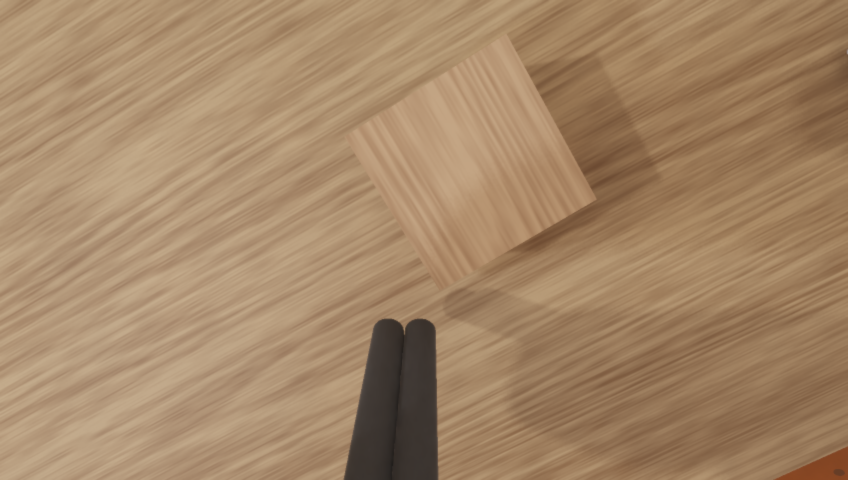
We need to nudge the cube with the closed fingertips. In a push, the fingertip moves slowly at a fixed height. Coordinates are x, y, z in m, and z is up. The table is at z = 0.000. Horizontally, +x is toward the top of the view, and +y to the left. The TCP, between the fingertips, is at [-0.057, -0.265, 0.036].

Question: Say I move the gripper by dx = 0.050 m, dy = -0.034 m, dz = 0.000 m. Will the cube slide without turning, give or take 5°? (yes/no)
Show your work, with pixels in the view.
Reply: The push goes from [404, 331] to [495, 202].
In the view, it goes mostly up.
The center of mass is at [464, 168].
The push's line passes right of the center of mass.
Pushing up, right of the center of mass, turns it counterclockwise.
Answer: no
